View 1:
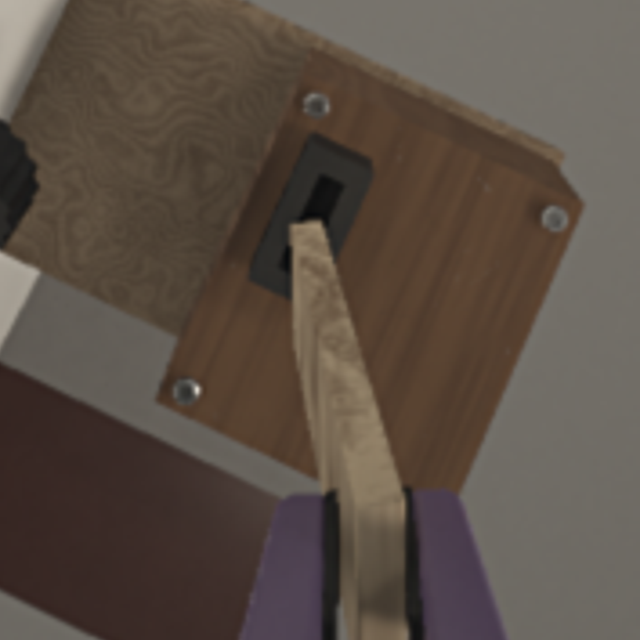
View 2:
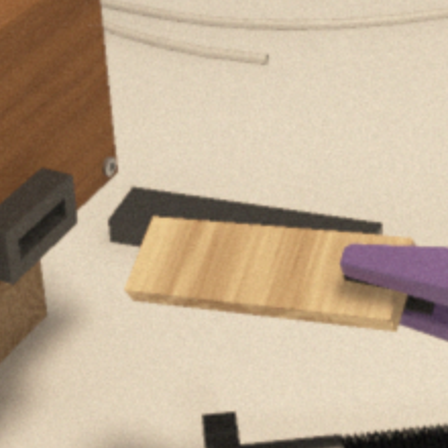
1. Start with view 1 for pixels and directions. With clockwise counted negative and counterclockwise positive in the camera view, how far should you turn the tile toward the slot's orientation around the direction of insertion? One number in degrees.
-27°
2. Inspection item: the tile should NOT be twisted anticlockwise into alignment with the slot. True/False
True
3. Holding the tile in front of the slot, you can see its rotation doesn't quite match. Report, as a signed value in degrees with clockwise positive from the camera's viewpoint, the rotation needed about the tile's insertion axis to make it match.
+27 degrees
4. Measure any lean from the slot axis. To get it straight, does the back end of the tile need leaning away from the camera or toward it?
Toward the camera
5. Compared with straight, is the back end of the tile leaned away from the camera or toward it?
Away from the camera
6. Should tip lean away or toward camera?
away
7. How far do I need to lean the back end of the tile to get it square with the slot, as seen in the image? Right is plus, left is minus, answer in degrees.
-9°
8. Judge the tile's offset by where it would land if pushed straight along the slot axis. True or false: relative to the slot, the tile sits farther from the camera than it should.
False
